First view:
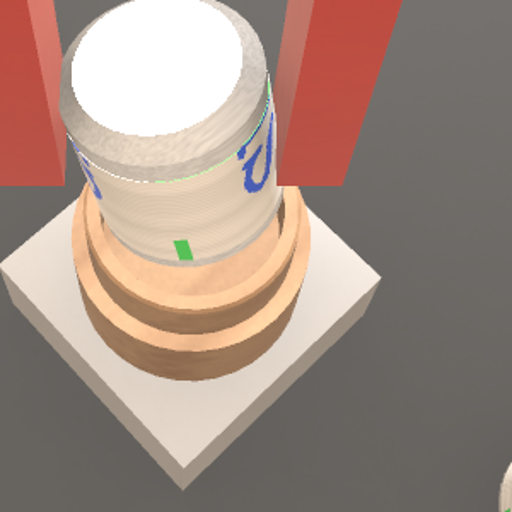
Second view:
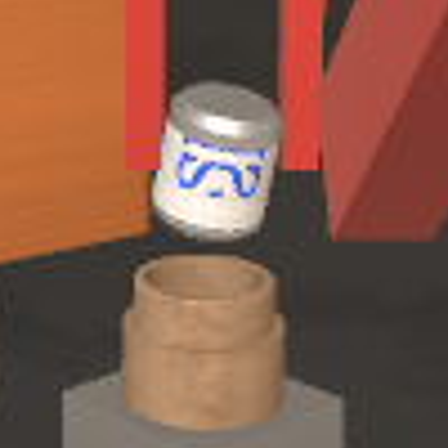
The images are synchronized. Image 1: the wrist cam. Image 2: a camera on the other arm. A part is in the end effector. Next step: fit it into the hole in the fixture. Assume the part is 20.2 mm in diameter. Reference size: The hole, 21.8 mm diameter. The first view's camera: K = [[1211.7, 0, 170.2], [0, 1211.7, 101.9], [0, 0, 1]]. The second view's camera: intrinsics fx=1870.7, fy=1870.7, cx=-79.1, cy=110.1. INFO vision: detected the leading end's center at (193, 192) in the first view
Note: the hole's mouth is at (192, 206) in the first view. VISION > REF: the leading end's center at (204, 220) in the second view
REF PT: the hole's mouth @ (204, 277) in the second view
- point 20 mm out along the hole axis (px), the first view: (195, 134)
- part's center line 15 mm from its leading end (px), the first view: (171, 116)
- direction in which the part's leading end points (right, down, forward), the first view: [0.16, 0.57, 0.81]
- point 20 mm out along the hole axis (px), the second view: (205, 173)
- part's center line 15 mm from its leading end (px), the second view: (219, 146)
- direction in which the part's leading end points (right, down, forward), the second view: [-0.13, 0.90, 0.41]
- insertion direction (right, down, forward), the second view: [0.02, 0.96, 0.26]
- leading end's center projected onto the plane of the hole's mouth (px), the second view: (203, 272)
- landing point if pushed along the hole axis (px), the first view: (192, 226)
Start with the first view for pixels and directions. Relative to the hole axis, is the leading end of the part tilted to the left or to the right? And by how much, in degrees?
10° right
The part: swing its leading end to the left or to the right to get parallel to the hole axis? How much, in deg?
10° left
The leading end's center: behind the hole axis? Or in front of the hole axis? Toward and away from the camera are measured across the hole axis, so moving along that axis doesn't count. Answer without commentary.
in front
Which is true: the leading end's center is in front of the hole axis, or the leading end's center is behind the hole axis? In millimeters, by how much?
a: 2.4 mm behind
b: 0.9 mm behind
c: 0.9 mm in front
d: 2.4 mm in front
d
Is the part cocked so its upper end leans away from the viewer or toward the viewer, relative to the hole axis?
away
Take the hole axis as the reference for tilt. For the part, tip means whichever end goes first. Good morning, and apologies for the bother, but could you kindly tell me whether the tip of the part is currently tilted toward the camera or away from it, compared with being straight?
Toward
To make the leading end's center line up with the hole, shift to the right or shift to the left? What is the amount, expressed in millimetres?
0.1 mm left
